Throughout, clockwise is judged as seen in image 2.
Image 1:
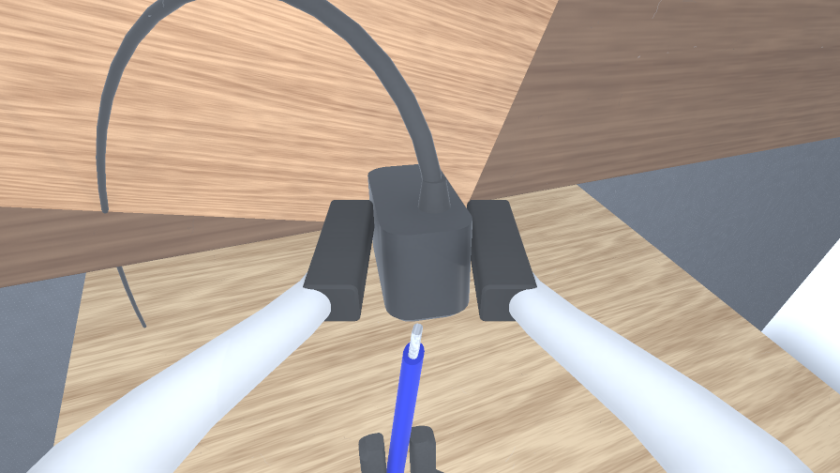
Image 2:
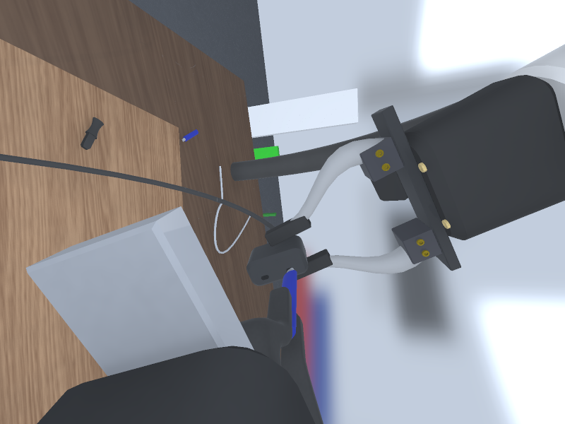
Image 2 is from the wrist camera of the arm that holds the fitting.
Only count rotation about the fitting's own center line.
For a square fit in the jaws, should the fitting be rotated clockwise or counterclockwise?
Clockwise
